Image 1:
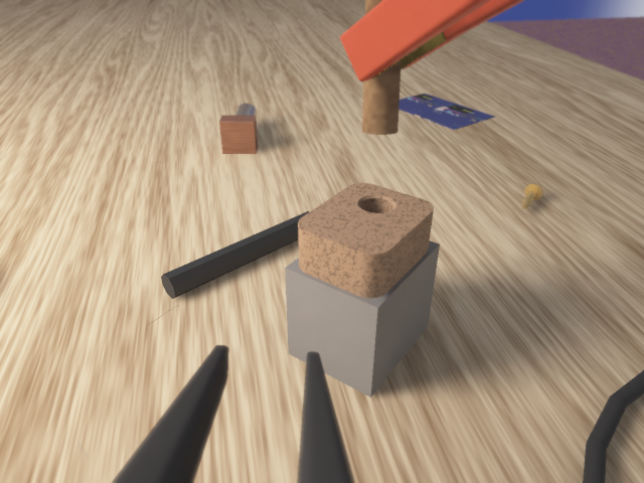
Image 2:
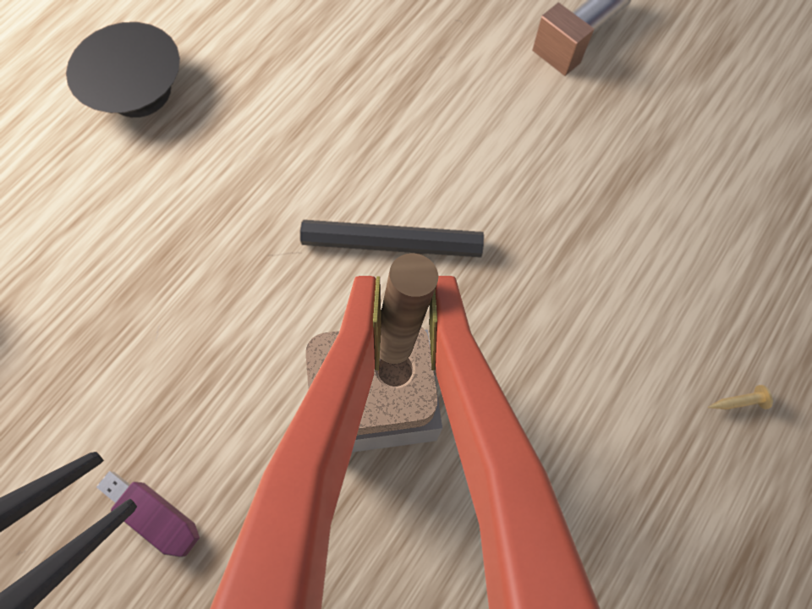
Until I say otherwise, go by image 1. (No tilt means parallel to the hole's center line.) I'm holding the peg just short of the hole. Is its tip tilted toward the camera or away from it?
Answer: Toward the camera.
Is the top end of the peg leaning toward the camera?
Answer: No
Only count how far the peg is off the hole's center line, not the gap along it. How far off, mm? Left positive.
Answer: 0.7 mm
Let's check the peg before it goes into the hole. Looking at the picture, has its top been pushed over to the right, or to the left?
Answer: Left
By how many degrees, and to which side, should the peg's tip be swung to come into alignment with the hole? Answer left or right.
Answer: 2 degrees, left
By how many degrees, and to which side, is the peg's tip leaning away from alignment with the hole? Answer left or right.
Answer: 2 degrees, right
